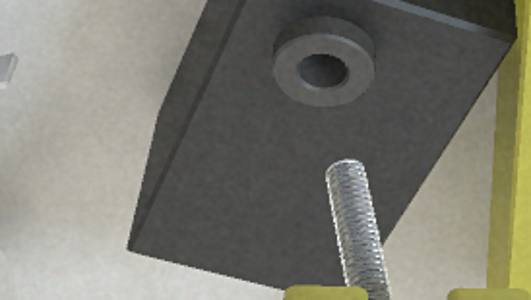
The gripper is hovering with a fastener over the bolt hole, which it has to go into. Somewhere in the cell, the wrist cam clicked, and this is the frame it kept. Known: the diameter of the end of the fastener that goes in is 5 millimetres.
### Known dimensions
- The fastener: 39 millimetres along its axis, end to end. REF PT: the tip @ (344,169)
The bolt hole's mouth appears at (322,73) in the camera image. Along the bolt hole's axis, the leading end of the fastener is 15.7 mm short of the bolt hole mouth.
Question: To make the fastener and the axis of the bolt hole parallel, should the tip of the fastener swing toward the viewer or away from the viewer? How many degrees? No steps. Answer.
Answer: 6° away
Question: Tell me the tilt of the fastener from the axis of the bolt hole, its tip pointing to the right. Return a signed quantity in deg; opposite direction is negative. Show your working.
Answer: Tip at (344,169)
10 mm back along its center line: (359,242)
If it were straight, that would be at (339,237)
The difference has a component of 19.8 px to the right
At about 8.45 px/mm, that's 19.8 / 8.45 = 2.3 mm
Its rear end leans asin(2.3 / 10) = 13° that way, so its tip points to the left
Answer: -13
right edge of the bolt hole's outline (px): (346,74)
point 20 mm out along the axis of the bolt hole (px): (311,194)
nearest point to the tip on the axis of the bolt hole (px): (313,166)
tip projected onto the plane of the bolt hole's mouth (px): (350,76)
